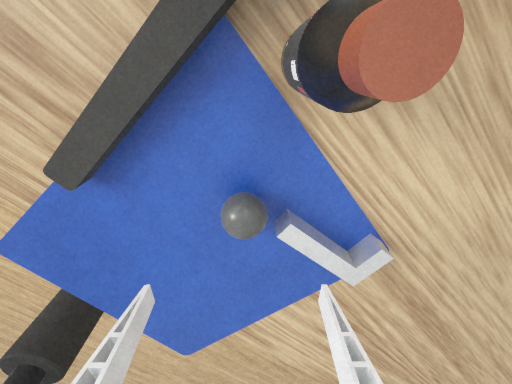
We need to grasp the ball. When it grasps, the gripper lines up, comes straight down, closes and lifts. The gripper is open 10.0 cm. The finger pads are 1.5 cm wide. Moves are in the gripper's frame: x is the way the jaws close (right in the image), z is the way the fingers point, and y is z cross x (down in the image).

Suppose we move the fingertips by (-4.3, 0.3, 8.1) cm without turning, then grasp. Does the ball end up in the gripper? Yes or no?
No

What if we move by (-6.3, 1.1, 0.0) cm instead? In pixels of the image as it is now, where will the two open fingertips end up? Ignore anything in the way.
(52, 305) and (215, 305)

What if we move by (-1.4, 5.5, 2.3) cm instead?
(160, 314) and (286, 314)

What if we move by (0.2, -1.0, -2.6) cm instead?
(130, 325) and (339, 324)

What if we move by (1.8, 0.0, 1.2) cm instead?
(188, 276) and (343, 276)
